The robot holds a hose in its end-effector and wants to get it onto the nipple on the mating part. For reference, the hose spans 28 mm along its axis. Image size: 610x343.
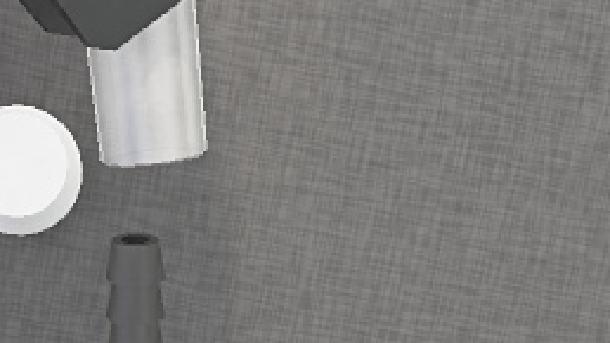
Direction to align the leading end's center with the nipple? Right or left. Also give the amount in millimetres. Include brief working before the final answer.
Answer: Leading end at (154, 156), nipple at (135, 239)
Gap along the axis ≈ 10.6 mm
Pushed straight on, it lands at (153, 252)
Its miss has a component of 17.9 px right
Scale that way ≈ 8.78 px/mm
Offset = 17.9 / 8.78 = 2.0 mm
Final answer: 2.0 mm left
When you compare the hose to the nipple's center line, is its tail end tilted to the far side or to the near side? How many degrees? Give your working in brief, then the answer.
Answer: Leading end at (154, 156)
10 mm back along its center line: (143, 58)
If it were straight, that would be at (154, 58)
The difference has a component of 0.4 px to the far side
At about 1.23 px/mm, that's 0.4 / 1.23 = 0.3 mm
Its tail end leans asin(0.3 / 10) = 2° that way, so its leading end points to the near side
Final answer: 2° to the far side
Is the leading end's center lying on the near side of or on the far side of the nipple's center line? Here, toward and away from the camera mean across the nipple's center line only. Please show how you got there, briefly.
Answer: Leading end at (154, 156), nipple at (135, 239)
Gap along the axis ≈ 10.6 mm
Pushed straight on, it lands at (153, 252)
Its miss has a component of 12.7 px to the near side
Scale that way ≈ 2.54 px/mm
Offset = 12.7 / 2.54 = 5.0 mm
Final answer: near side
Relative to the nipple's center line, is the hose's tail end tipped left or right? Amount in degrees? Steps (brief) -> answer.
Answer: Leading end at (154, 156)
10 mm back along its center line: (143, 58)
If it were straight, that would be at (154, 58)
The difference has a component of 10.9 px left
At about 9.71 px/mm, that's 10.9 / 9.71 = 1.1 mm
Its tail end leans asin(1.1 / 10) = 6° that way, so its leading end points right
Final answer: 6° left
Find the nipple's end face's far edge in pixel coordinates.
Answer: (135, 232)
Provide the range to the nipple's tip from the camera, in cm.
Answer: 12.1 cm
